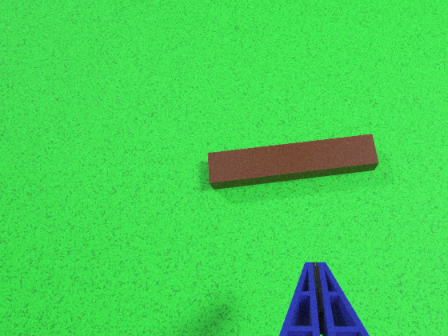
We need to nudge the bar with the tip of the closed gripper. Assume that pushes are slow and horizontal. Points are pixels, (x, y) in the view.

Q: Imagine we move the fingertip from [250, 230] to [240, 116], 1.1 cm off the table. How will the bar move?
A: It slides, and turns clockwise by about 45° (seen from above).
